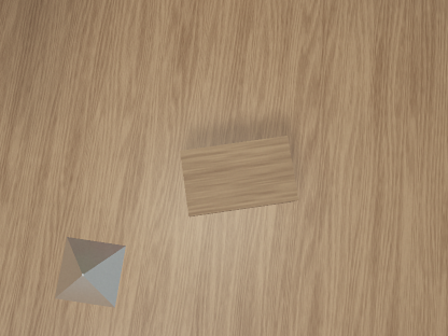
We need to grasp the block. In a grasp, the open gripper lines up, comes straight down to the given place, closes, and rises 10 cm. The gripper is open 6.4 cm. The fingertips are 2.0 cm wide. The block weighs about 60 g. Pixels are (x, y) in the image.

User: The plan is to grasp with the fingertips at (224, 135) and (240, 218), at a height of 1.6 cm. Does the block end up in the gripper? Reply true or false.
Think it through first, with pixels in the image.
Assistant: Way in: clear.
The fingers overlap it by 1.0 cm from their tips.
Width at the pads: 4.8 cm
Once gripped, the pads press on it head-on.
Weight: about 60 g
Center of mass: (237, 177), 0.4 cm horizontally from the middle of where it's gripped
The pads can hold that.
Answer: true
